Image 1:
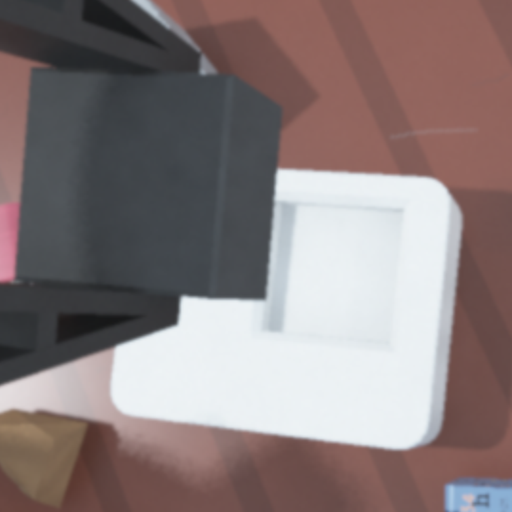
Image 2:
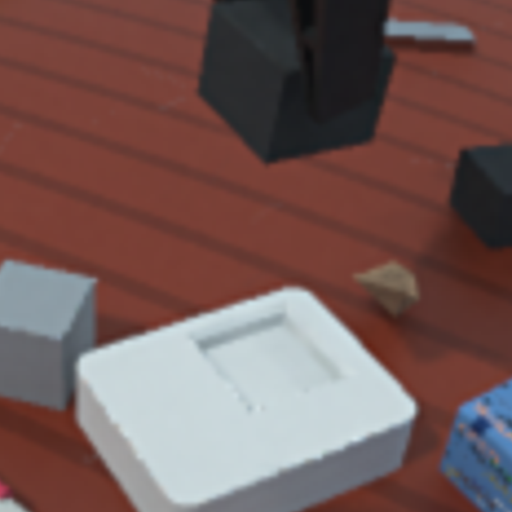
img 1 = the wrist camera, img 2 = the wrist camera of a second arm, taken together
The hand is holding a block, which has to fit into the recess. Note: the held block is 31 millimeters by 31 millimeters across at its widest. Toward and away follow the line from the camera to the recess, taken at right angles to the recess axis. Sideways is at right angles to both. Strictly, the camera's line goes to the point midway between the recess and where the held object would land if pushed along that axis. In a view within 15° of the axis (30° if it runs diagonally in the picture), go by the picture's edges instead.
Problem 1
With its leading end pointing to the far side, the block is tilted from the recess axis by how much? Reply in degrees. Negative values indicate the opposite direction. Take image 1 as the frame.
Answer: 4

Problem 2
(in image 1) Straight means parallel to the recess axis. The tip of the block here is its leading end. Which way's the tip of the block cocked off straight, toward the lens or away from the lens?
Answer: Away

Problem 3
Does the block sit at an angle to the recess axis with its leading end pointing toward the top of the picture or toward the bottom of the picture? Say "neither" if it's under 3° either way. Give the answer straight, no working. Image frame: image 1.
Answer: up

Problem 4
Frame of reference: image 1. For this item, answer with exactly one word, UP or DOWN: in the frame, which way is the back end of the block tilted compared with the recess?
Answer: DOWN

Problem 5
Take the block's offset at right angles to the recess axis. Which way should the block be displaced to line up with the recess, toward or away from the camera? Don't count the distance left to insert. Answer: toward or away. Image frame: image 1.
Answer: toward

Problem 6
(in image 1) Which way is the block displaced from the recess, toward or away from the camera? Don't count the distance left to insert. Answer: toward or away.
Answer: away

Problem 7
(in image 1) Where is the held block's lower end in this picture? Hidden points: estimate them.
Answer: [186, 198]

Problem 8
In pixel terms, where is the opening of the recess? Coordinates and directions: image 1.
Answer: [329, 269]

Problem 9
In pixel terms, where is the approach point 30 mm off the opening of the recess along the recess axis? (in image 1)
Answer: [293, 251]

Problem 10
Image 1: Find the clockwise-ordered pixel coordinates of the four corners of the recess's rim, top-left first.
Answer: [273, 198], [402, 206], [388, 343], [258, 330]

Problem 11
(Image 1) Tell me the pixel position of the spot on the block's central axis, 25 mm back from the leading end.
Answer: [122, 181]

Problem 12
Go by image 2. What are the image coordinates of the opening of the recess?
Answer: [270, 353]

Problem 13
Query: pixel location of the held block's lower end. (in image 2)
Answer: [283, 119]

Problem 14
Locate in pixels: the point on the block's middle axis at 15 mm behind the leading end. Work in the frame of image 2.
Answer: [295, 67]

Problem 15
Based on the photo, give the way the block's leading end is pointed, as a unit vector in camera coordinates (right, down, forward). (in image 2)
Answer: [-0.09, 0.60, 0.79]

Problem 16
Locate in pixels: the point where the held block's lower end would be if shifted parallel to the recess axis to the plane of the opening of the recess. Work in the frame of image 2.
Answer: [252, 354]

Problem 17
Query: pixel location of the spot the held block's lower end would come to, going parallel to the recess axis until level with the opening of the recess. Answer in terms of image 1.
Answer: [310, 261]
